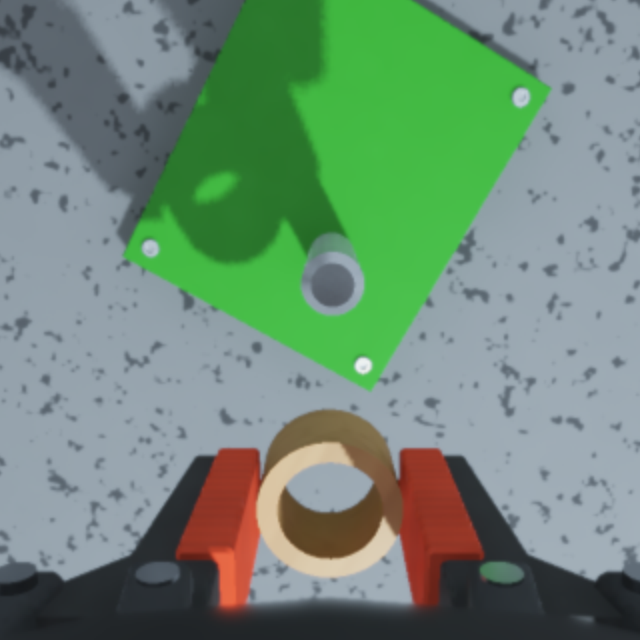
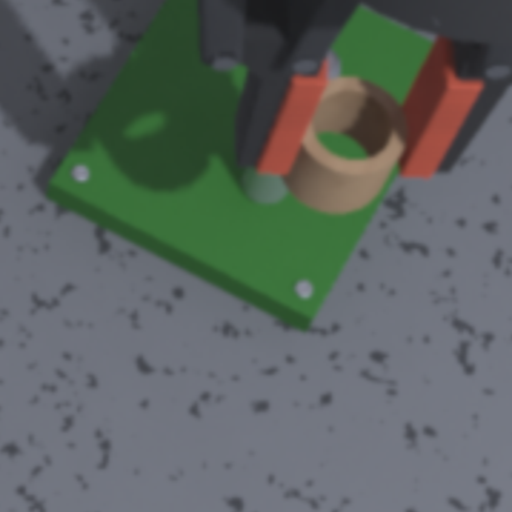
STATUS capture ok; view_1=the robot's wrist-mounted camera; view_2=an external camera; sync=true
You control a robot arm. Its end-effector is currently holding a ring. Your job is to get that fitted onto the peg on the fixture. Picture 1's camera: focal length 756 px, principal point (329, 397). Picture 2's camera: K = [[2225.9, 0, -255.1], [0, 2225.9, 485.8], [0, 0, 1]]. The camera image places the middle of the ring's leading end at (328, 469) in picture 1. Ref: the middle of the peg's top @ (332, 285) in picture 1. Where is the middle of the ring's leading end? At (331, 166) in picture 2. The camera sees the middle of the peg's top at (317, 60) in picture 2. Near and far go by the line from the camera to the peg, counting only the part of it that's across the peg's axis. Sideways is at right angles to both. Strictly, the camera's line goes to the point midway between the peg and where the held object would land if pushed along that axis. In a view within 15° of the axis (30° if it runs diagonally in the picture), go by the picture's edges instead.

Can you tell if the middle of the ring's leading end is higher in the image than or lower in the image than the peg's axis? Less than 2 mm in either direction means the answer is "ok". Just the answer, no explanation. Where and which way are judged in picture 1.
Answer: lower

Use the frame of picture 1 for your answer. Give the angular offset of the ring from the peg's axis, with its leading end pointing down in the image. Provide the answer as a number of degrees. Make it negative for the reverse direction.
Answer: -1
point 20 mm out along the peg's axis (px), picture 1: (333, 302)
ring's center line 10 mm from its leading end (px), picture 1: (329, 492)
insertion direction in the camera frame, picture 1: [0.00, -0.27, 0.96]
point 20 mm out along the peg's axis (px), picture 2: (338, 9)
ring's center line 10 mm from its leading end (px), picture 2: (343, 142)
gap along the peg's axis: 8.6 mm
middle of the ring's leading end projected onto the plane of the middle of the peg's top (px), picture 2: (321, 185)
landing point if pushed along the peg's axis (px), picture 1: (328, 452)
